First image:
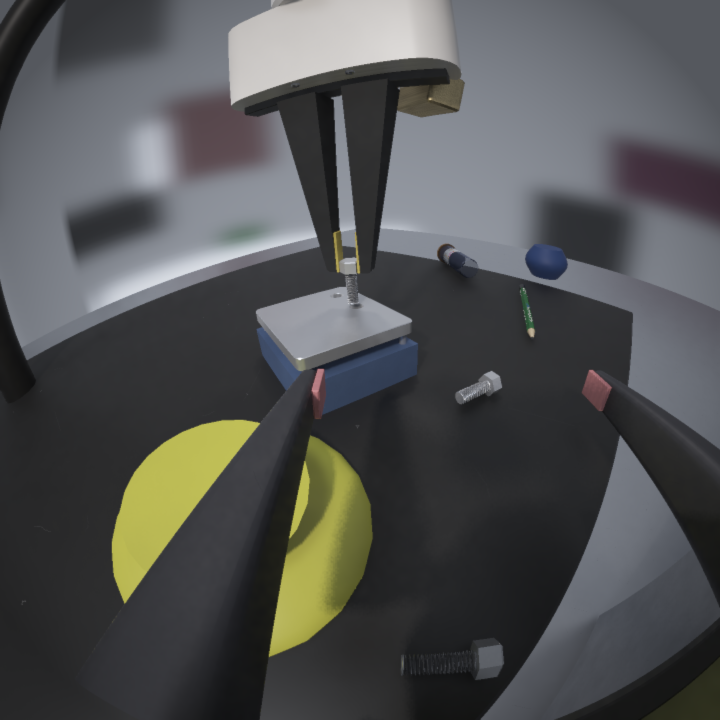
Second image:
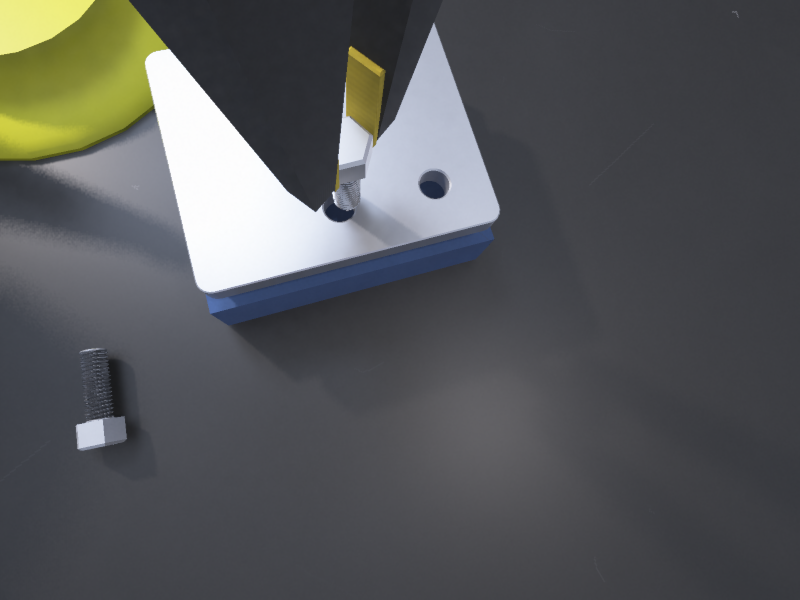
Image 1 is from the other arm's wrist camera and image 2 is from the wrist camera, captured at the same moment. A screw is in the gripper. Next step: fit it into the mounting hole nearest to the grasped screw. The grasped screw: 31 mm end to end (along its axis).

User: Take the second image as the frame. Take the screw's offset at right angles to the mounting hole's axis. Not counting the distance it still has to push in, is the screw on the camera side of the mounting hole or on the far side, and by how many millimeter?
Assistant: On the far side, 1.6 mm.
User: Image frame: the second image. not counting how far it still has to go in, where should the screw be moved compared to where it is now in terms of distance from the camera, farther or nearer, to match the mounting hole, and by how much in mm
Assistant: nearer, 1.6 mm
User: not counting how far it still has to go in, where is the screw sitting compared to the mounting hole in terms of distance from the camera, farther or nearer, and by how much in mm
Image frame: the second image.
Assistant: farther, 1.6 mm
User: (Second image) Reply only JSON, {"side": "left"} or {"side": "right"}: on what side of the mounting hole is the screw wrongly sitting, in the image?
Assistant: {"side": "right"}
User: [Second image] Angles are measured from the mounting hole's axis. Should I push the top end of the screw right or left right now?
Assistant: Right
